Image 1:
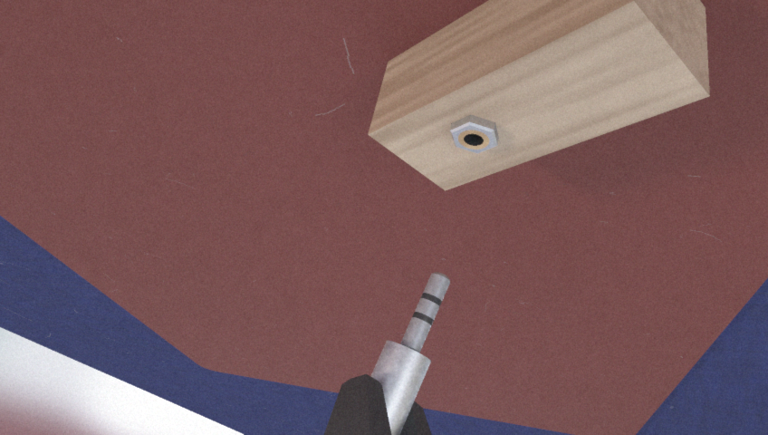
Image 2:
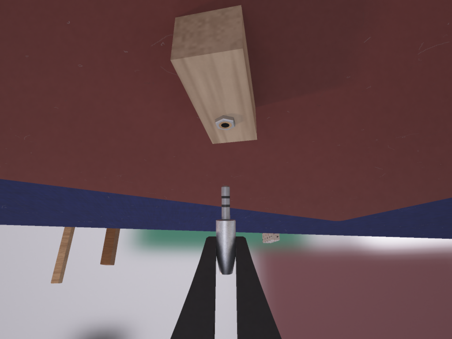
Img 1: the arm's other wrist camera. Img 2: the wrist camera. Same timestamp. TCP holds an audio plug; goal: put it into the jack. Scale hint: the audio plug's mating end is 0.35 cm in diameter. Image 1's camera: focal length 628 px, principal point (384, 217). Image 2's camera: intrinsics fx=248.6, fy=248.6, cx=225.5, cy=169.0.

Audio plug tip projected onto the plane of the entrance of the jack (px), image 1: (466, 142)
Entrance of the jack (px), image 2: (225, 125)
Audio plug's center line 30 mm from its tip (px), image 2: (226, 260)
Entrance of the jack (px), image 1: (473, 139)
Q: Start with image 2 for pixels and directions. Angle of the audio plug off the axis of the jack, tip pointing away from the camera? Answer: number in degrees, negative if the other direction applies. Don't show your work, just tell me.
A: -16
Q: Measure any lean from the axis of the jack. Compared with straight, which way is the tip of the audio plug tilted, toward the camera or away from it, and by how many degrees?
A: Toward the camera, 16°
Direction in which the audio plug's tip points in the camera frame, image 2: [-0.01, -0.99, 0.11]
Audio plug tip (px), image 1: (442, 275)
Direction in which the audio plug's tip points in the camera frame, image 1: [0.42, -0.86, 0.28]
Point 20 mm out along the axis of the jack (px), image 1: (457, 230)
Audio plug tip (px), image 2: (225, 185)
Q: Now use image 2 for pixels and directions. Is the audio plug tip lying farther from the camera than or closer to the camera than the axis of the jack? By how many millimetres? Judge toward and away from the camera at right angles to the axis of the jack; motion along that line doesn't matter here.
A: Farther, 1.7 mm
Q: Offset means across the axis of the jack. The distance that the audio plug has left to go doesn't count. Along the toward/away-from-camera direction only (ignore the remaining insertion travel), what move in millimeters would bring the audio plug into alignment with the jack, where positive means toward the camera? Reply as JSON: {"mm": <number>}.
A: {"mm": 1.7}
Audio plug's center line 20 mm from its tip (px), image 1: (393, 385)
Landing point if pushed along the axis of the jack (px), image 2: (225, 127)
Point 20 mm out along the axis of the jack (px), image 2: (225, 165)
